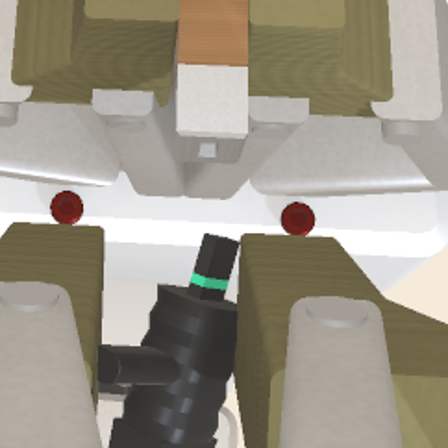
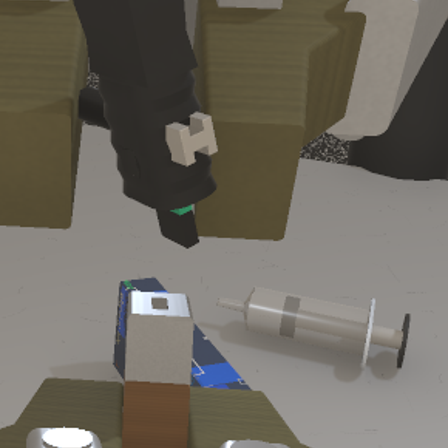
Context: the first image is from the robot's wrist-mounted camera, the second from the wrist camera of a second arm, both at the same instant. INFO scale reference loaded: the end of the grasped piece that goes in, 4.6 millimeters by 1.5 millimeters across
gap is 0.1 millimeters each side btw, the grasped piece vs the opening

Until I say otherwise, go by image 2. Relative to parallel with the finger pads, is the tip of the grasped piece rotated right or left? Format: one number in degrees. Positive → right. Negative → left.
15

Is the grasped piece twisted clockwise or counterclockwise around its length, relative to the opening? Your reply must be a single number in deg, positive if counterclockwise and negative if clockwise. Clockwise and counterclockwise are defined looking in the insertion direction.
32

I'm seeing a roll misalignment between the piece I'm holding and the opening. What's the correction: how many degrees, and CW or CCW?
32° CW

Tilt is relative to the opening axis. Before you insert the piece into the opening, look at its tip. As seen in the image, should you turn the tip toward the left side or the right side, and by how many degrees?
The left side, 14 degrees

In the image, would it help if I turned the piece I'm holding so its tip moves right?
No

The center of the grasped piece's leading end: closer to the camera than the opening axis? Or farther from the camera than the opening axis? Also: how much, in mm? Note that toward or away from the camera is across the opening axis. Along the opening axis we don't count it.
closer, 3.1 mm

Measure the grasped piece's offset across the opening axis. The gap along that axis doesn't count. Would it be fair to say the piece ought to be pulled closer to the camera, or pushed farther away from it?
pushed

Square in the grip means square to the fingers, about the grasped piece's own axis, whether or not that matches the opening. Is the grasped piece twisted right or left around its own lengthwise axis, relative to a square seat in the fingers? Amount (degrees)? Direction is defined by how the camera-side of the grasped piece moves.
right, 35 degrees

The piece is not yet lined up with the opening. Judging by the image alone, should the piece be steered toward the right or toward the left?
Toward the left

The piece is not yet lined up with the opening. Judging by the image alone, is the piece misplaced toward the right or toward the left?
Toward the right

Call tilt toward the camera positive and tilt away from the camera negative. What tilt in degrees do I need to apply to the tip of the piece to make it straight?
+17°

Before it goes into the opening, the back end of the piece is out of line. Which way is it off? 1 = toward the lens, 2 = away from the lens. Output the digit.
1

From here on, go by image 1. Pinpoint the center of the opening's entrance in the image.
[208, 150]

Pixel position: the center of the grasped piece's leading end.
[222, 237]

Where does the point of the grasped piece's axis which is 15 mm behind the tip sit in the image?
[178, 388]

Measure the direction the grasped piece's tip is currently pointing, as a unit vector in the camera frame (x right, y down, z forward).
[0.30, -0.95, 0.12]

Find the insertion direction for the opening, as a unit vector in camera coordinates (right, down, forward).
[0.06, -0.91, 0.41]

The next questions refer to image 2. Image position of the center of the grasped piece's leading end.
[180, 239]

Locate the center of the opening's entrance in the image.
[159, 303]

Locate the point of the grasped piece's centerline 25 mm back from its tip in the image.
[128, 8]

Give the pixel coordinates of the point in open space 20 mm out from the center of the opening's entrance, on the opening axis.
[169, 118]

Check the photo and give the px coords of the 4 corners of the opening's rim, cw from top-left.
[151, 297], [167, 298], [168, 310], [152, 309]

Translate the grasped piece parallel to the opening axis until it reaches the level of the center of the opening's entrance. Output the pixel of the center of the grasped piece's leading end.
[176, 312]

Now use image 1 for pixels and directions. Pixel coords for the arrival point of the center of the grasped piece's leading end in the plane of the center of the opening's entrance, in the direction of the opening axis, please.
[223, 159]
